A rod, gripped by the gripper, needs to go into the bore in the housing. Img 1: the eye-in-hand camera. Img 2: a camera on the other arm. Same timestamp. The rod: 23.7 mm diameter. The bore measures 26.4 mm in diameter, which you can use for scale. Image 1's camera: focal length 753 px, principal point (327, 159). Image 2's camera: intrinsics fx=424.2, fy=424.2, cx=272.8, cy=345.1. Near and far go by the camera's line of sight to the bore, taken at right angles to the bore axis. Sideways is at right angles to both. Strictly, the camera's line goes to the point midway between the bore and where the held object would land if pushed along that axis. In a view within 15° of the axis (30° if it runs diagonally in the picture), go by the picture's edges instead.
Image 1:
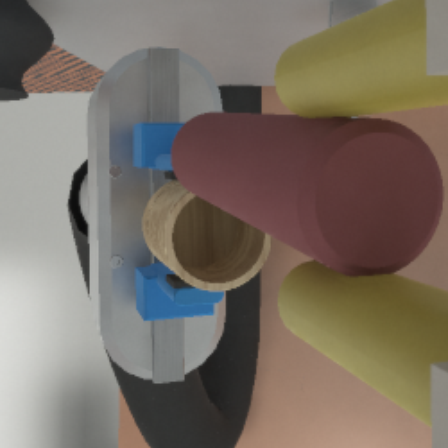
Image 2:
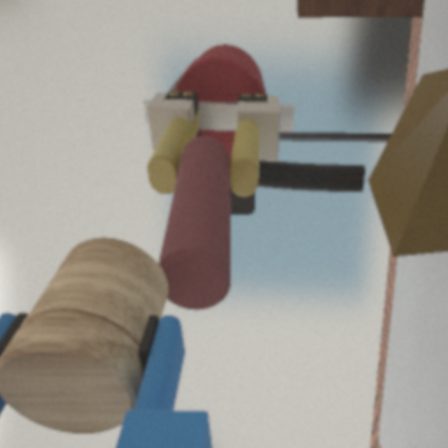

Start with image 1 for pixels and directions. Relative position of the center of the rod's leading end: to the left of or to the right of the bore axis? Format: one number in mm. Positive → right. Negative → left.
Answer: -2
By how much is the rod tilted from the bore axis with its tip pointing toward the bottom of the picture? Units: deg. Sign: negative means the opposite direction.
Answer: -4
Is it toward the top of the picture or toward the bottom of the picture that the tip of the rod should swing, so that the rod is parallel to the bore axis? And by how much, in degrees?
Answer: down, 4°
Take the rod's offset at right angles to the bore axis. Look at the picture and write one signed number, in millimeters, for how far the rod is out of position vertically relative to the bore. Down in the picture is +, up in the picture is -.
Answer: -23 mm
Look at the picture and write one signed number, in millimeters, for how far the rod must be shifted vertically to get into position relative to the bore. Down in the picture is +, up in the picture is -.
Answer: +23 mm
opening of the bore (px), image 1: (219, 236)
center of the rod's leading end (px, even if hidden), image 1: (212, 155)
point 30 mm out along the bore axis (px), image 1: (247, 248)
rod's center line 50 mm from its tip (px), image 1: (265, 169)
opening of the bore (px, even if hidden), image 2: (117, 282)
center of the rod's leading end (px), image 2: (193, 284)
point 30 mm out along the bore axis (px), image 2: (138, 234)
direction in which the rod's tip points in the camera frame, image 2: [0.08, 0.69, -0.72]
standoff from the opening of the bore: 2 mm
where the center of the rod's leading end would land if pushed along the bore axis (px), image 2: (192, 289)
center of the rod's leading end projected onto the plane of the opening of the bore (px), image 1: (210, 155)
